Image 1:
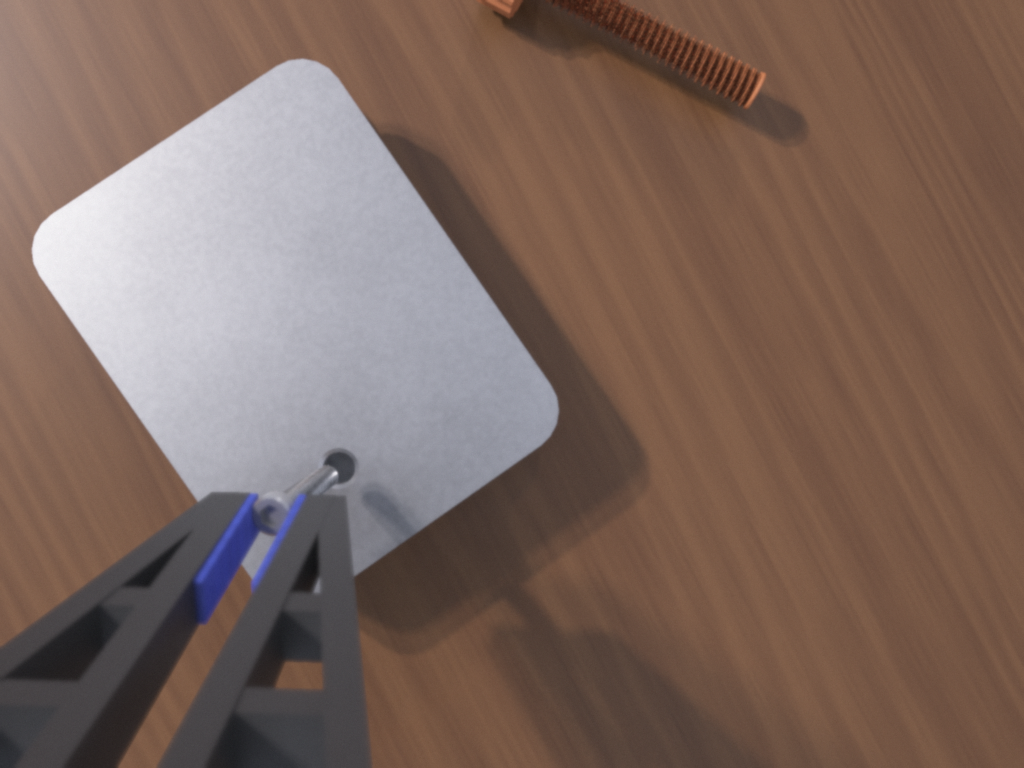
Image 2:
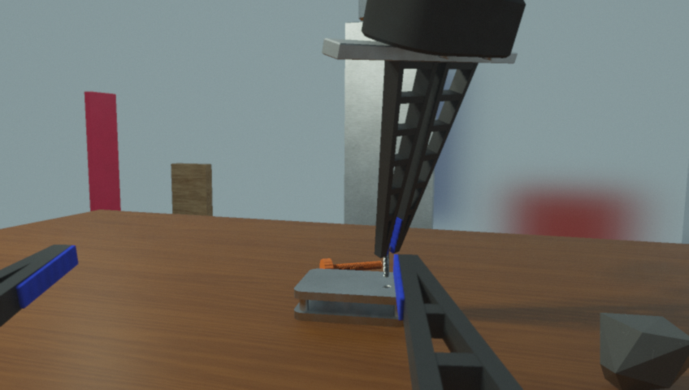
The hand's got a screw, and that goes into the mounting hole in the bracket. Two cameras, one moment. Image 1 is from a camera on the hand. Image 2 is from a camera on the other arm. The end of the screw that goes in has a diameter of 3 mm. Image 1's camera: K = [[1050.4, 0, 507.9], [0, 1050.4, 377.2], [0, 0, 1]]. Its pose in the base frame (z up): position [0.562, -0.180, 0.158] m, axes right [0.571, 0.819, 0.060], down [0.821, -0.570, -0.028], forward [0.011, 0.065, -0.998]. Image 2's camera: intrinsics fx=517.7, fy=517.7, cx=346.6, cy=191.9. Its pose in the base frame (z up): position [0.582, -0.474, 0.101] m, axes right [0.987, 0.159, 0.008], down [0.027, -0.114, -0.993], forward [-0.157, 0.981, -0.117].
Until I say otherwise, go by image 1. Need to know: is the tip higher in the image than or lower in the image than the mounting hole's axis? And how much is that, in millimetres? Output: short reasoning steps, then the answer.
Tip at (327, 476), mounting hole at (338, 468)
Gap along the axis ≈ 6.0 mm
Pushed straight in, it lands at (332, 473)
Its miss has a component of 4.9 px down in the image
Scale that way ≈ 7.51 px/mm
Offset = 4.9 / 7.51 = 0.7 mm
So: 0.7 mm lower
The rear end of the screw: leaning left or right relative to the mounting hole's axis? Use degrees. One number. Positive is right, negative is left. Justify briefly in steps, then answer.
Tip at (327, 476)
10 mm back along its center line: (299, 496)
If it were straight, that would be at (318, 481)
The difference has a component of 19.0 px left
At about 8.53 px/mm, that's 19.0 / 8.53 = 2.2 mm
Its rear end leans asin(2.2 / 10) = 13° that way, so its tip points right
So: -13
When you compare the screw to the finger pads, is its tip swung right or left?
right
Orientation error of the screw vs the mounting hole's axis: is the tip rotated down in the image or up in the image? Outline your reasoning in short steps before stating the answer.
Tip at (327, 476)
10 mm back along its center line: (299, 496)
If it were straight, that would be at (318, 481)
The difference has a component of 14.4 px down in the image
At about 8.47 px/mm, that's 14.4 / 8.47 = 1.7 mm
Its rear end leans asin(1.7 / 10) = 10° that way, so its tip points up in the image
So: up
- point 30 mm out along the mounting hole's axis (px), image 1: (309, 485)
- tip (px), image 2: (386, 276)
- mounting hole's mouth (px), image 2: (386, 286)
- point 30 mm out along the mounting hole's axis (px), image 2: (387, 232)
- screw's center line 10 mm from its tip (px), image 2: (386, 260)
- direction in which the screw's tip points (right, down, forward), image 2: [0.02, 0.92, 0.39]
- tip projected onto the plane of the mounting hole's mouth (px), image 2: (386, 286)
